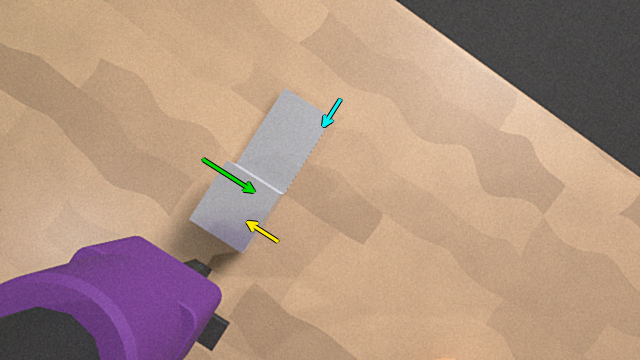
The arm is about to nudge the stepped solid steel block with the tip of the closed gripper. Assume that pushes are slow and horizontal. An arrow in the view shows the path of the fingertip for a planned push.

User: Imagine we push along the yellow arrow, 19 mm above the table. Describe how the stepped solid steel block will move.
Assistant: It slides, and turns clockwise by about 15° (seen from above).
